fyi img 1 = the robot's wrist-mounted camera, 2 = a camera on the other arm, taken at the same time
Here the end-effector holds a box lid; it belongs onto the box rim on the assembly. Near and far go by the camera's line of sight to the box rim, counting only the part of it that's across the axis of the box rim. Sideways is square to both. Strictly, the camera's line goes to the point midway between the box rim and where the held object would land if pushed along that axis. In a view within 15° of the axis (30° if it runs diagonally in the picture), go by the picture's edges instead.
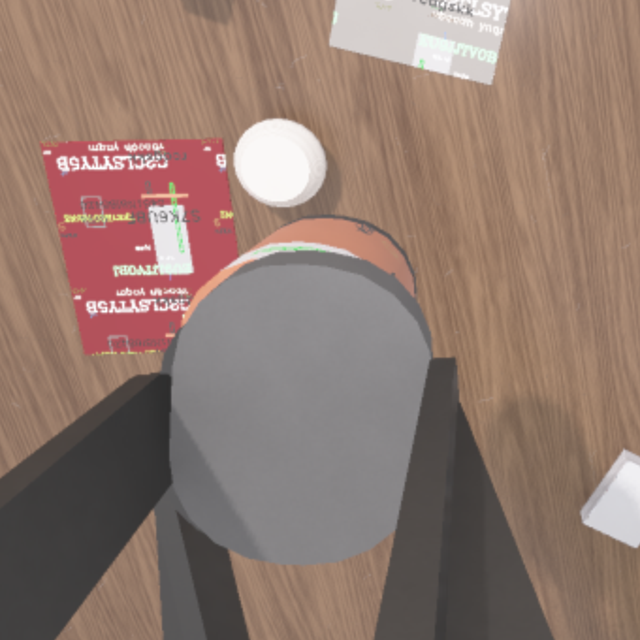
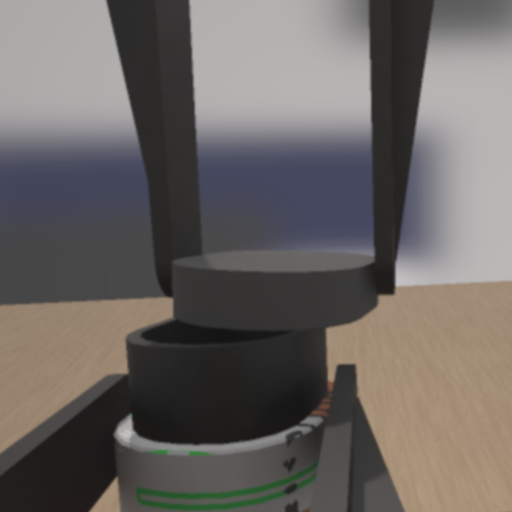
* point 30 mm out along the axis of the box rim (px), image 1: (214, 504)
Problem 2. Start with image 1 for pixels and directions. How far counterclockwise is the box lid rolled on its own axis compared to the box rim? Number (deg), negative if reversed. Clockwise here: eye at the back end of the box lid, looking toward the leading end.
-1
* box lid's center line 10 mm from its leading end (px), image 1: (304, 415)
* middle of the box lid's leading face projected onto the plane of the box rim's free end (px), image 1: (315, 390)
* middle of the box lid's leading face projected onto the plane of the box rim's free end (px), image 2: (284, 317)
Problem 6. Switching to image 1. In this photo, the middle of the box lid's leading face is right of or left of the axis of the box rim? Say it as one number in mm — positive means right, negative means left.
+5
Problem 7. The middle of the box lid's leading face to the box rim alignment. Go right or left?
left
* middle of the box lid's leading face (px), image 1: (312, 395)
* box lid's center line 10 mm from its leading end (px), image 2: (283, 267)
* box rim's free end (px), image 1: (263, 427)
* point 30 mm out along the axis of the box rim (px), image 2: (227, 195)
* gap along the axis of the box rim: 2 mm
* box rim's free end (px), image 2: (234, 323)
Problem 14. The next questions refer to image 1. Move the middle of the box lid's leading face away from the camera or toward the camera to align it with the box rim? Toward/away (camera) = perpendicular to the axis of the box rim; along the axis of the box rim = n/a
away
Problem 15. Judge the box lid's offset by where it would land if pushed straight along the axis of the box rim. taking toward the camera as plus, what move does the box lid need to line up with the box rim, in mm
-11 mm
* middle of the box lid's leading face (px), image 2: (283, 308)
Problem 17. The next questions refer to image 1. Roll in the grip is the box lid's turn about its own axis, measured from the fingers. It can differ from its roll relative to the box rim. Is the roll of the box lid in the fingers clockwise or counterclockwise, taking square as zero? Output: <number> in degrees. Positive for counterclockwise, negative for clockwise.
-9
